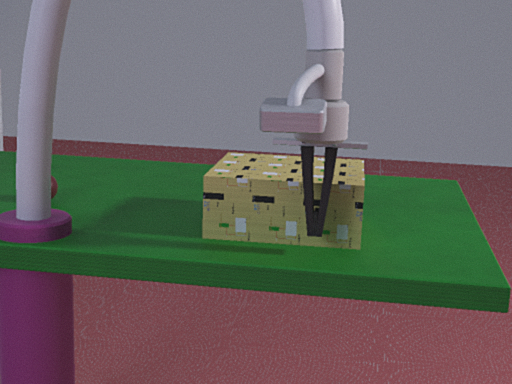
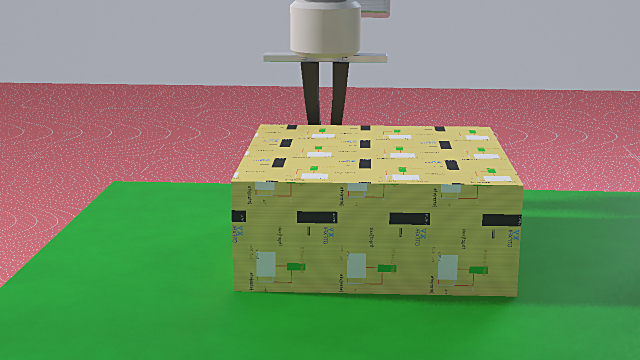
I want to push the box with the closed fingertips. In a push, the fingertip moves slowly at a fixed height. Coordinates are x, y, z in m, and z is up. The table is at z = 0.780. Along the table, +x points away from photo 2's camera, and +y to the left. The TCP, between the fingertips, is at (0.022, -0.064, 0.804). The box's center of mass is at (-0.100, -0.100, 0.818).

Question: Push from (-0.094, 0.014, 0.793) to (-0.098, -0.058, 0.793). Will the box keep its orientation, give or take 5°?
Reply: Yes
